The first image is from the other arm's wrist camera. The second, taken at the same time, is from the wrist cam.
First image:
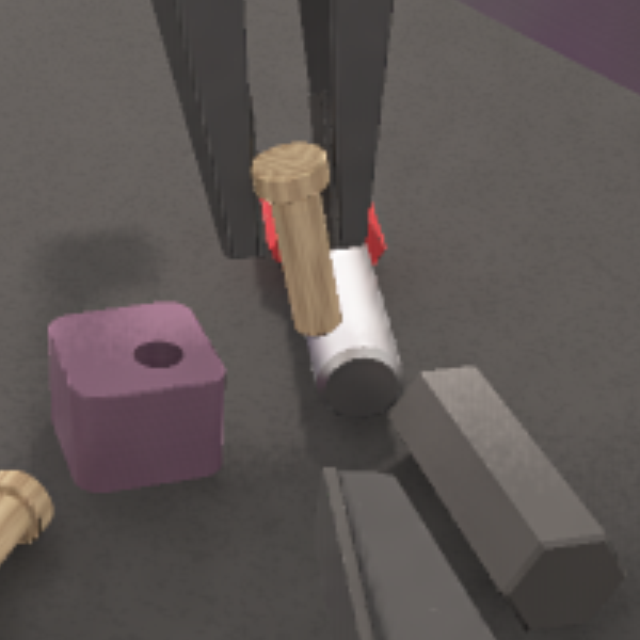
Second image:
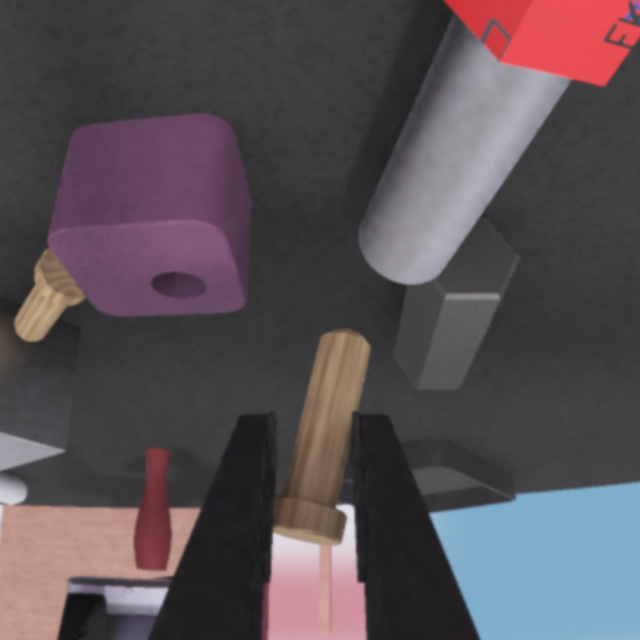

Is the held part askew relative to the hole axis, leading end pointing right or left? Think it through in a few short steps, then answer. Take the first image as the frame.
Leading end at [319, 327]
30 mm back along its center line: [299, 220]
If it were straight, that would be at [327, 214]
The difference has a component of 28.4 px left
At about 4.48 px/mm, that's 28.4 / 4.48 = 6.3 mm
Its rear end leans asin(6.3 / 30) = 12° that way, so its leading end points right
Final answer: Right

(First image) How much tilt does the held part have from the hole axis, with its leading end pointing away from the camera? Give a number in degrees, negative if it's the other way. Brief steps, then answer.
If it were straight, the held part would be seen about 59° from end-on
It's seen about 56° from end-on
Its rear end leans 59 - 56 = 3° toward the camera, so its leading end points away from the camera
Final answer: 3
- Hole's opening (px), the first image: [158, 354]
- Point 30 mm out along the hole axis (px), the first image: [158, 245]
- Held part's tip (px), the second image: [347, 336]
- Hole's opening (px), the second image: [178, 285]
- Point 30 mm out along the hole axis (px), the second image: [167, 415]
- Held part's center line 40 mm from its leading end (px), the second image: [307, 510]
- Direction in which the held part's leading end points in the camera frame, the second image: [0.22, -0.88, 0.42]
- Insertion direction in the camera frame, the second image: [0.00, -0.90, 0.43]
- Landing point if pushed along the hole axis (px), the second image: [346, 302]
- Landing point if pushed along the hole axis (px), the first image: [317, 357]

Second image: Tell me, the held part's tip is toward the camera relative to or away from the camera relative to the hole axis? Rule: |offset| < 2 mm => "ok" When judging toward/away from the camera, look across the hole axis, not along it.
Away

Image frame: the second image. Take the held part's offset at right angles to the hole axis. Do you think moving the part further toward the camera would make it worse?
No
